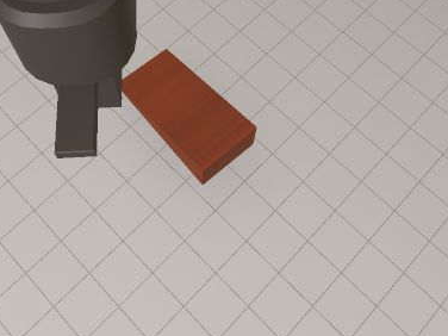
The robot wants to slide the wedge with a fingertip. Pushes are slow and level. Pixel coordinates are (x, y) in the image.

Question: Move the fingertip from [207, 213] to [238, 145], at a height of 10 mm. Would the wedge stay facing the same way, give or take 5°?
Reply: No.
